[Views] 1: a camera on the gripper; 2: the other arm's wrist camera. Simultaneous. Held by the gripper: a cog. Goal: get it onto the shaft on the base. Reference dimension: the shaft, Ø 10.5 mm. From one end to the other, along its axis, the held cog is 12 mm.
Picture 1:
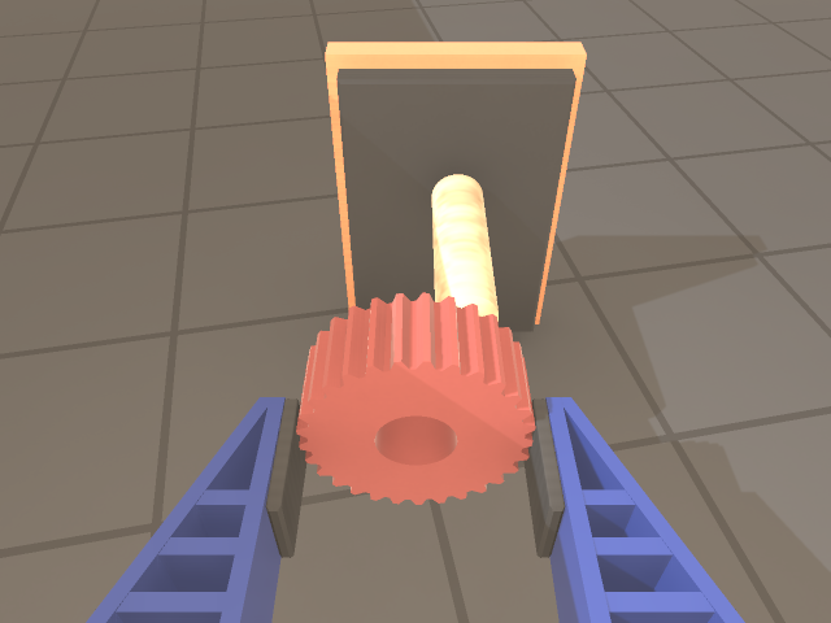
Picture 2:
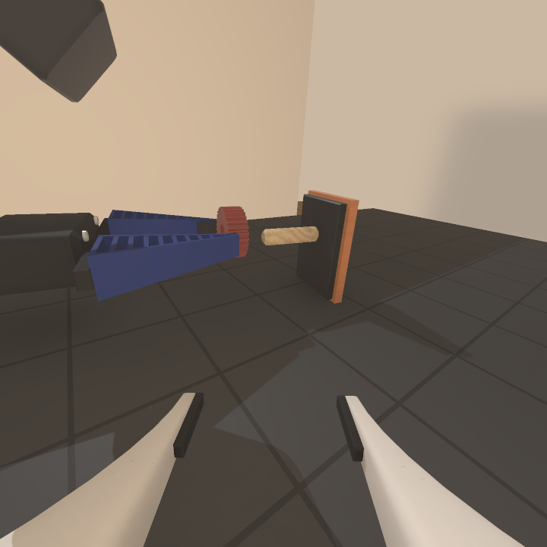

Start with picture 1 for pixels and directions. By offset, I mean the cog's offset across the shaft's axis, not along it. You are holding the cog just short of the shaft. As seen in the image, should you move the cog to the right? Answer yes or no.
Yes
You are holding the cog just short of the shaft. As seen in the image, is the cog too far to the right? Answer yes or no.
No
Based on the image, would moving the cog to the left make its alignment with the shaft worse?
Yes
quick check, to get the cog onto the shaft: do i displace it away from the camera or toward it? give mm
away from the camera, 2.8 mm
